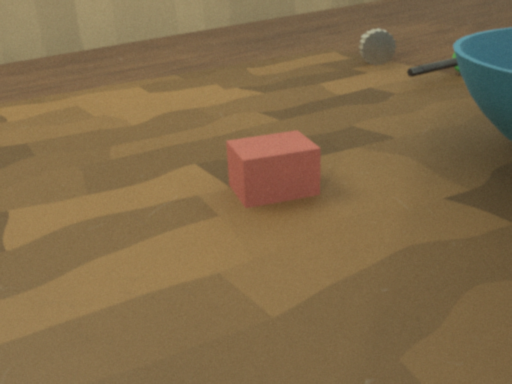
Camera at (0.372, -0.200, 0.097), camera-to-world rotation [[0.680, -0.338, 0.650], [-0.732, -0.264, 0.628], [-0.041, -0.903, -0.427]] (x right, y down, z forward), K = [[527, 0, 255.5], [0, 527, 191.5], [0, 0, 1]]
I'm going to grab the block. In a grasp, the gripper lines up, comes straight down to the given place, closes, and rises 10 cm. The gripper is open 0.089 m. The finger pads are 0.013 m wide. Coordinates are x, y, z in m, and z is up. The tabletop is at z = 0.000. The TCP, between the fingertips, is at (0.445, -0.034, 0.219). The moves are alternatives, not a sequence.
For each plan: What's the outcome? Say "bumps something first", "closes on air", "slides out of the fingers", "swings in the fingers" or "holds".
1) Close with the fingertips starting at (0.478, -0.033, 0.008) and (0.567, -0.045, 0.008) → slides out of the fingers
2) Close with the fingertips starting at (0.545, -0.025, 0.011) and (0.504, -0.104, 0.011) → holds
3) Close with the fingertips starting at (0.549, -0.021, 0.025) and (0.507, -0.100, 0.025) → closes on air
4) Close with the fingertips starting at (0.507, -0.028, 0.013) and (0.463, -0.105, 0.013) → closes on air
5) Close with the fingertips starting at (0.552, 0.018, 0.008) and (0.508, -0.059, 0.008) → bumps something first
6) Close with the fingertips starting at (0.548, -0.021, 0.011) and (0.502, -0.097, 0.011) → holds
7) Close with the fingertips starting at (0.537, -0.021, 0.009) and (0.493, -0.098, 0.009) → holds
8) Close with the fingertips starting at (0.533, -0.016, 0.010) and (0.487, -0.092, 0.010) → holds
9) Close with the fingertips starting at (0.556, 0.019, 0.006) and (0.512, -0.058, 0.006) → bumps something first
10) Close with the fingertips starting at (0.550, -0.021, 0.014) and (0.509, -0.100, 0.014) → holds
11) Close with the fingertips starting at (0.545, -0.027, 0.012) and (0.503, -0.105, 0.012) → holds
